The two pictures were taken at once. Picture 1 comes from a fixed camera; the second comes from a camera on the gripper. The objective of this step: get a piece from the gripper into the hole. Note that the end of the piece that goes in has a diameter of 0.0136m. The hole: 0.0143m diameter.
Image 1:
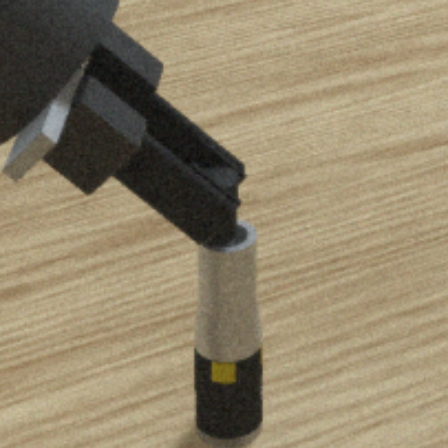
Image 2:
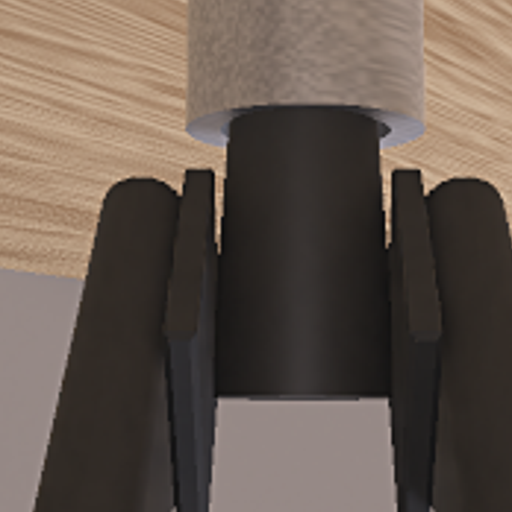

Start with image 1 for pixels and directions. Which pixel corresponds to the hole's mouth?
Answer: [226, 235]
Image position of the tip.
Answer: [217, 234]
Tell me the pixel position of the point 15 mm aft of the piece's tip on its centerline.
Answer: [217, 196]
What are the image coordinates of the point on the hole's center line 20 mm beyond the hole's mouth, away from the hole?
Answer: [226, 183]
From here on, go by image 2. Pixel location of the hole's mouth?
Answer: [305, 131]
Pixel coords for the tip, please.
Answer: [303, 124]
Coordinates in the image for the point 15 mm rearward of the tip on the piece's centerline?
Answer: [303, 308]
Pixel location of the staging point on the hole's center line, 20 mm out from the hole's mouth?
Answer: [305, 371]
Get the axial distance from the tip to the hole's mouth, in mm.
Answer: 0
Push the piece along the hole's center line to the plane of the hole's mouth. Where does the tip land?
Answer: [303, 123]
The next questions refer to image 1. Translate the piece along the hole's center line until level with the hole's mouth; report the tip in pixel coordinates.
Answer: [217, 235]
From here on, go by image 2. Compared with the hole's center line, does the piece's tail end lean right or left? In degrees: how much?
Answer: 0.0°
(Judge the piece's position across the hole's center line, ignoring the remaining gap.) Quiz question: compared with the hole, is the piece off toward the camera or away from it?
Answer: Toward it
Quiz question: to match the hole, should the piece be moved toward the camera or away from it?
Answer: Away from it
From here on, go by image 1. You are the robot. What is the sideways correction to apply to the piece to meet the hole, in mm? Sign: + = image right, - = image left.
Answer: +3 mm
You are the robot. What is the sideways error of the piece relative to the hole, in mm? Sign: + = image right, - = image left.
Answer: -3 mm
